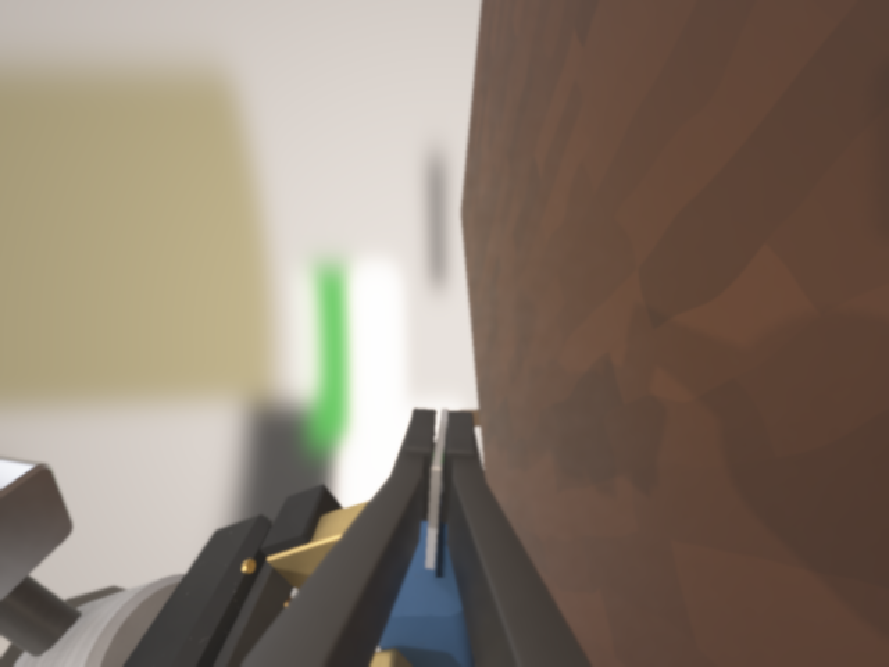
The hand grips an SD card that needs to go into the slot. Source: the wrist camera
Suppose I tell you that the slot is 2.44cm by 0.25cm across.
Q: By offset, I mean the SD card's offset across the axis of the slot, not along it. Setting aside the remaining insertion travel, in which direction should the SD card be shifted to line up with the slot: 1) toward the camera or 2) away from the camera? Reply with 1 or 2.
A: 1
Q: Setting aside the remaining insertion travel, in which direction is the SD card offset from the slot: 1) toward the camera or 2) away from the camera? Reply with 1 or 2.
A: 2
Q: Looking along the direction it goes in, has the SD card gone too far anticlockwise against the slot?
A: No
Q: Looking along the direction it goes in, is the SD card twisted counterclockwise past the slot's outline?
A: No.
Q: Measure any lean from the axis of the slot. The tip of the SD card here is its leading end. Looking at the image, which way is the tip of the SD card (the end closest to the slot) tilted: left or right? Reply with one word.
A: left
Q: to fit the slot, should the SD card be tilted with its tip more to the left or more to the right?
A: right
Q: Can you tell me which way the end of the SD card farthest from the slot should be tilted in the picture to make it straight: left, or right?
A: Left
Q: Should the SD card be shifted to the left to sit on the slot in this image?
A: No
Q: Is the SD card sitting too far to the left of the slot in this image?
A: Yes
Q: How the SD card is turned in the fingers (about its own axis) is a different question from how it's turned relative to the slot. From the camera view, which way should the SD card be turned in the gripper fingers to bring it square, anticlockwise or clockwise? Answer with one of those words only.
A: anticlockwise
